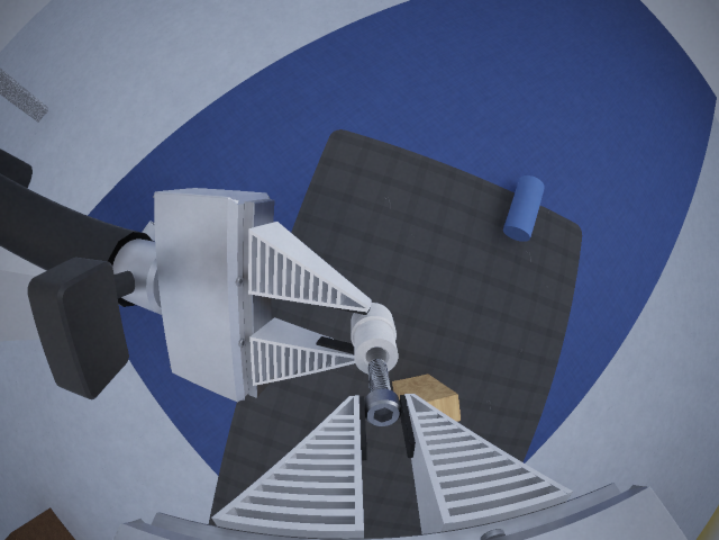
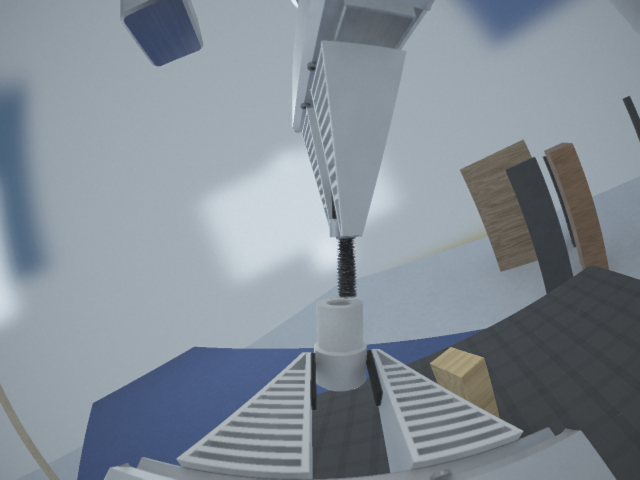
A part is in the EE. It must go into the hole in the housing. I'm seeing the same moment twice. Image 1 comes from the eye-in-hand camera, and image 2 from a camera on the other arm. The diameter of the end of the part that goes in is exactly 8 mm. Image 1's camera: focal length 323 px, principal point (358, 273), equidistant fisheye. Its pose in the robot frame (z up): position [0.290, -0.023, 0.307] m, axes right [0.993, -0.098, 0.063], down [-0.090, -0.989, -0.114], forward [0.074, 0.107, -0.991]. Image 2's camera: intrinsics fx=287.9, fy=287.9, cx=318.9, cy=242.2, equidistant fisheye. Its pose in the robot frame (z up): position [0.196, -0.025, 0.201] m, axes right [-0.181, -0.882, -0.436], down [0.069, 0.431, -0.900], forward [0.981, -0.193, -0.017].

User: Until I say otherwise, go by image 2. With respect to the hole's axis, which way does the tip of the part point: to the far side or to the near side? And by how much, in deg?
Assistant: 0°
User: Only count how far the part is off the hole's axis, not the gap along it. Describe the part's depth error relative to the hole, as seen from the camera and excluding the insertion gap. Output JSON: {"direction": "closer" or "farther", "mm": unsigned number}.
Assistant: {"direction": "farther", "mm": 0.9}
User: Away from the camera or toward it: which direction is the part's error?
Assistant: Away from the camera.
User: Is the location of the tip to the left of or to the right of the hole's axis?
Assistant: Right
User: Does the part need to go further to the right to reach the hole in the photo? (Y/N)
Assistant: N
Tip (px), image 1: (377, 366)
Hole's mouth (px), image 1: (376, 357)
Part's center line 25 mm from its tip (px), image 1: (382, 405)
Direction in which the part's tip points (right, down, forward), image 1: [-0.02, -0.30, 0.95]
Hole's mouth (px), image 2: (339, 302)
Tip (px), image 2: (347, 296)
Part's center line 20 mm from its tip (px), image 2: (346, 244)
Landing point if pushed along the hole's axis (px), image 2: (347, 301)
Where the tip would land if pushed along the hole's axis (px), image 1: (376, 363)
